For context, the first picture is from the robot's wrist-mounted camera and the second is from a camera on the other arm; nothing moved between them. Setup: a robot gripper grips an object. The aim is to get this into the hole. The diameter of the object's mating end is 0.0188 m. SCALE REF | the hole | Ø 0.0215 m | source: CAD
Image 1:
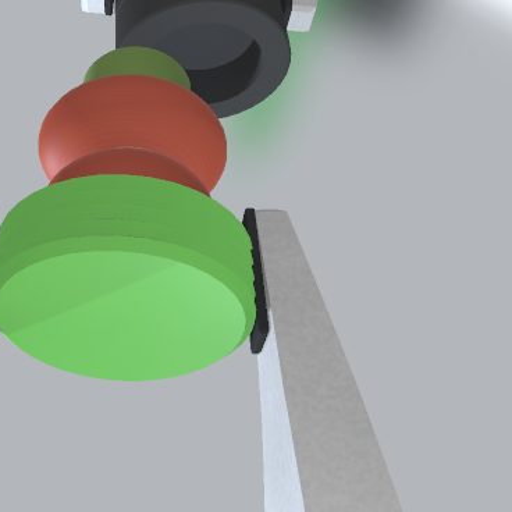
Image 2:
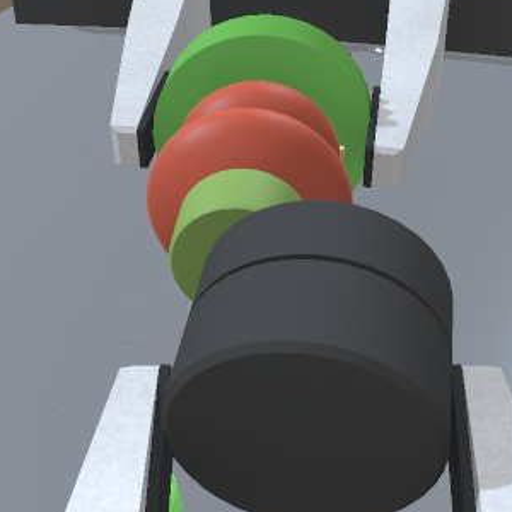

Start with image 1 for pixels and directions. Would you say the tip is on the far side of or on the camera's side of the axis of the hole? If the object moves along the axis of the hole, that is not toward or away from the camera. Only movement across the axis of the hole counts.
Camera's side
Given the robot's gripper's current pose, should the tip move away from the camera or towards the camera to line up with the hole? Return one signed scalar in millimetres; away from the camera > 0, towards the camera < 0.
2
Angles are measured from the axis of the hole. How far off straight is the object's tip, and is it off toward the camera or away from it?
6.8°, away from the camera
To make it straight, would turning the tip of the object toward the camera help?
Yes
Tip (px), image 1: (137, 86)
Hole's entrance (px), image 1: (204, 65)
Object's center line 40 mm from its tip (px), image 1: (123, 277)
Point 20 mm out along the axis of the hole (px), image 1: (214, 154)
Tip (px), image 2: (237, 266)
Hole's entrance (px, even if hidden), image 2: (326, 299)
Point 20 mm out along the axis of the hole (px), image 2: (341, 203)
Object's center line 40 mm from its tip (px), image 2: (263, 130)
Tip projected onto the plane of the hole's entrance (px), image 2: (230, 294)
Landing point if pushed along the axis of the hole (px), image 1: (136, 64)
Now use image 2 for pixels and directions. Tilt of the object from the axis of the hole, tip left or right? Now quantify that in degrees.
Right, 3.3°
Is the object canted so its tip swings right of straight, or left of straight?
Right
